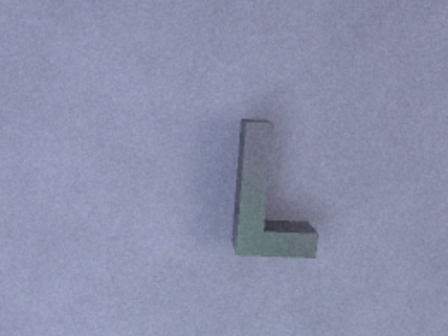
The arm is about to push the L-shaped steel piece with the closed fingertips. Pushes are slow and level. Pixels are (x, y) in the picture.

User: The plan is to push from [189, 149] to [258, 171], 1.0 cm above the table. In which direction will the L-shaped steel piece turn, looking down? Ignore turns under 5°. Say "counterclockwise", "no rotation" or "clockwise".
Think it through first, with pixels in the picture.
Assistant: In the picture, it goes mostly right.
The center of mass is at [261, 203].
The push's line passes above the center of mass.
Pushing right, above the center of mass, turns it clockwise.
Answer: clockwise
